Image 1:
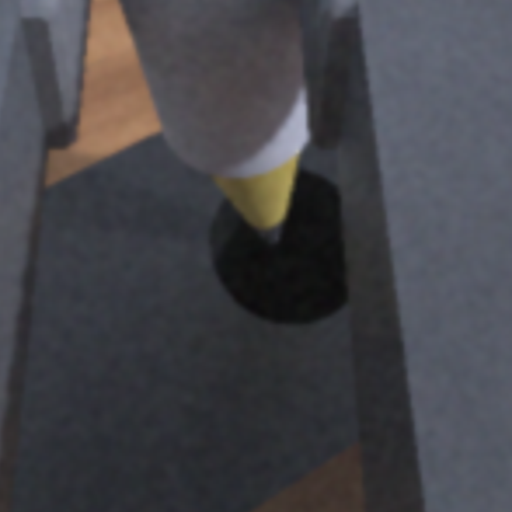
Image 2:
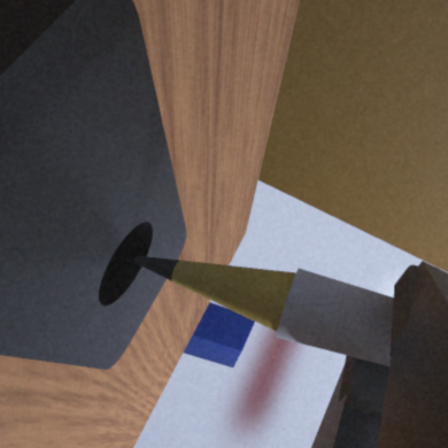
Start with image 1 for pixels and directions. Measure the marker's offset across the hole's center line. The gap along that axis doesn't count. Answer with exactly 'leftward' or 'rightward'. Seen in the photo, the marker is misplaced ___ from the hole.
leftward

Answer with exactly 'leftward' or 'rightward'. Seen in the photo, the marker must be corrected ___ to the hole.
rightward

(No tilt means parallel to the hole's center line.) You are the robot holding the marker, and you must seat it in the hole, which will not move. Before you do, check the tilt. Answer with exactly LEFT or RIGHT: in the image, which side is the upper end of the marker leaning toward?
LEFT

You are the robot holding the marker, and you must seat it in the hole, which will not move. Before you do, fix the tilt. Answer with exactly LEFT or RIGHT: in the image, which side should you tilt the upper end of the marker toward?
RIGHT

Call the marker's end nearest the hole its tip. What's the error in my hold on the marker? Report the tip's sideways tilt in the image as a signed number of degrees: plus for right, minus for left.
8°
